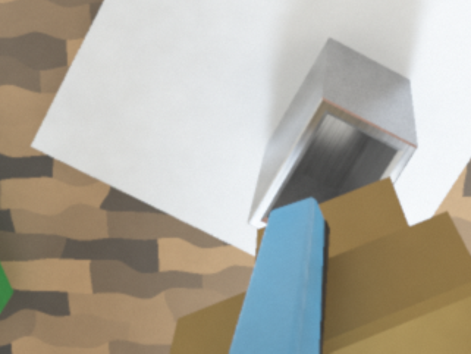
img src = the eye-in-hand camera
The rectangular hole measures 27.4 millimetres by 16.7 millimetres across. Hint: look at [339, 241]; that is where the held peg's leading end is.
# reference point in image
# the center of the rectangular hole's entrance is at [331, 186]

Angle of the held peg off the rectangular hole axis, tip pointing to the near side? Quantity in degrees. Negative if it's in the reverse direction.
-10.4
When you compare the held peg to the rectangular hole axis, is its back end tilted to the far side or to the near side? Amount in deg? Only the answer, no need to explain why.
Near side, 10.4 degrees
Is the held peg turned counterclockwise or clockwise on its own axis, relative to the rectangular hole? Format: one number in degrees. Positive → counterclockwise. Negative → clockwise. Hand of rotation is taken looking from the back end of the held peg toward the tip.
-40.4
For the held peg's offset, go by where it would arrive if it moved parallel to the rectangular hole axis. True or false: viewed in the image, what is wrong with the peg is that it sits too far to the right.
True
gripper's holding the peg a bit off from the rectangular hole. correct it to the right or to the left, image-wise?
to the left
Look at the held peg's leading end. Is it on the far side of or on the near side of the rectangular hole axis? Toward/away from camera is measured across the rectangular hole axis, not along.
Far side
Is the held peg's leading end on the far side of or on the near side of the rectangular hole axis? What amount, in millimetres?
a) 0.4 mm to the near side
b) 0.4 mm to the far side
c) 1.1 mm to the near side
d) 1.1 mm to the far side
d
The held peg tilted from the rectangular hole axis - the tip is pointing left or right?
Left
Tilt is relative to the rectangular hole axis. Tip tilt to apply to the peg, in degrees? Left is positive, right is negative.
-4.8°
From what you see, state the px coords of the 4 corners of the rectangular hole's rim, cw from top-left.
[327, 116], [398, 152], [334, 253], [265, 219]
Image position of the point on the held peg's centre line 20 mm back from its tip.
[346, 286]
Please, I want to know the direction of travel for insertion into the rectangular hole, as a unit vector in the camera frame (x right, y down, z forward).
[0.01, -0.28, 0.96]
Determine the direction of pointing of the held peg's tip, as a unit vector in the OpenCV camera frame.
[-0.09, -0.11, 0.99]
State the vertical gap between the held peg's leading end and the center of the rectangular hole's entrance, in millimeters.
19.0 mm
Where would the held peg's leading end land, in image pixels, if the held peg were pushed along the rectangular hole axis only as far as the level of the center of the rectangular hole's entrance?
[341, 191]
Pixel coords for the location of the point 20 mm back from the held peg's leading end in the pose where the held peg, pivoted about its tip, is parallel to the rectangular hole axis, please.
[335, 305]
